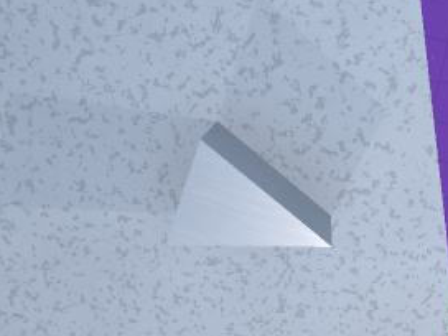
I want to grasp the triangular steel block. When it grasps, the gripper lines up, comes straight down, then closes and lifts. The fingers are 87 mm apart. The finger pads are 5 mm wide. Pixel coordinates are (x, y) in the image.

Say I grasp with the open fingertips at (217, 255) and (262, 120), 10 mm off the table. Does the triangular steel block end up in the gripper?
Yes.
